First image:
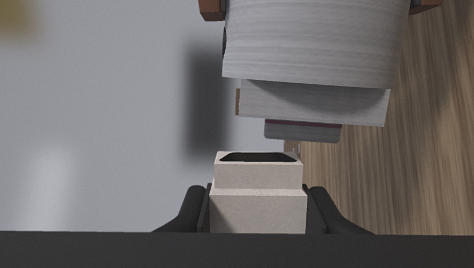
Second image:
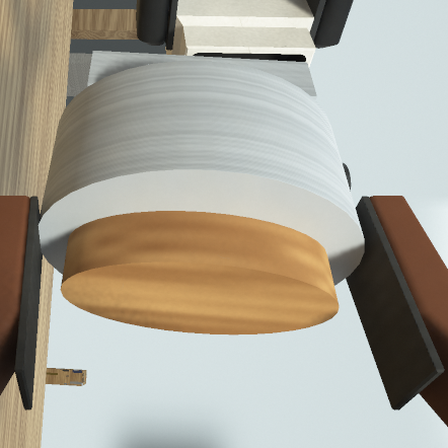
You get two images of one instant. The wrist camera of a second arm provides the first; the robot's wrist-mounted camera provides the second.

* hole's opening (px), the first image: (257, 156)
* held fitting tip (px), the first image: (298, 137)
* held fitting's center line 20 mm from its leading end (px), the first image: (306, 74)
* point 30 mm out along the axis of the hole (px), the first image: (259, 63)
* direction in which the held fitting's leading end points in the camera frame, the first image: [-0.07, 0.98, 0.21]
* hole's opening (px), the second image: (244, 74)
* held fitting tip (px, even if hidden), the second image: (188, 86)
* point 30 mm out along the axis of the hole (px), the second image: (269, 170)
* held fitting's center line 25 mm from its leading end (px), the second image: (192, 170)
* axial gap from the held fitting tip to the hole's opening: 7 mm
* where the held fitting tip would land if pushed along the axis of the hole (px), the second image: (186, 68)
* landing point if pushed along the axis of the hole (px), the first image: (297, 158)

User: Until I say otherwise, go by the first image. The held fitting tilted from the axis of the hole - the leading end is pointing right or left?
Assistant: left

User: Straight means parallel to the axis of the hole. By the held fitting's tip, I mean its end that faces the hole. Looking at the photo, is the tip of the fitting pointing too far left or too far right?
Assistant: It's pointing too far left.

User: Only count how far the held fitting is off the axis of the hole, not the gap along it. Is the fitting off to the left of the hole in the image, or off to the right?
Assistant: It's off to the right.

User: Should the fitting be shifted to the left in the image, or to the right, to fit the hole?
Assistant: It should be shifted to the left.

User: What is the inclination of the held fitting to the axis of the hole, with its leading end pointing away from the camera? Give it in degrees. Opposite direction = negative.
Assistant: -1

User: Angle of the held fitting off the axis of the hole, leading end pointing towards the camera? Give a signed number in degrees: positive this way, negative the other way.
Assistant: 1

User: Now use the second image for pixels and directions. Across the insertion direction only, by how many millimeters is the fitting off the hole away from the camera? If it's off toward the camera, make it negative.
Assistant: -6 mm

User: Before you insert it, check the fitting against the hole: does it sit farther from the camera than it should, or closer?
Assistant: Closer

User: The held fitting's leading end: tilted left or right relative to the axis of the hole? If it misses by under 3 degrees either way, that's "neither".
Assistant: right

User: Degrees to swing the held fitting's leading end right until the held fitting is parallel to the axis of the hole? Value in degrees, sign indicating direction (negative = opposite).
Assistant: -4
